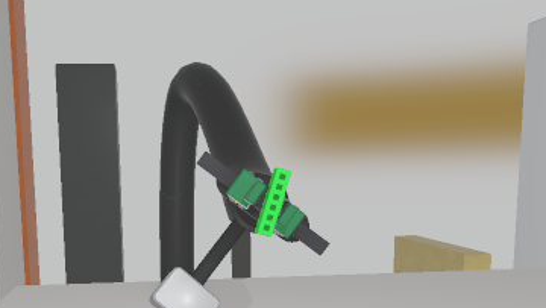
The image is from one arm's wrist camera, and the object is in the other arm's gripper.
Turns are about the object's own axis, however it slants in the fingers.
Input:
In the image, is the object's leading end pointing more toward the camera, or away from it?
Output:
Toward
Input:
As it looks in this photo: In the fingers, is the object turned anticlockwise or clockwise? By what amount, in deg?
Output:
Anticlockwise, 20 degrees
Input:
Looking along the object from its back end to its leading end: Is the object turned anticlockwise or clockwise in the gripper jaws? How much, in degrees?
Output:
Clockwise, 20 degrees
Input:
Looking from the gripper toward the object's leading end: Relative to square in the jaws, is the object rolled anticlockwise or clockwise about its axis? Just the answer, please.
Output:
Clockwise
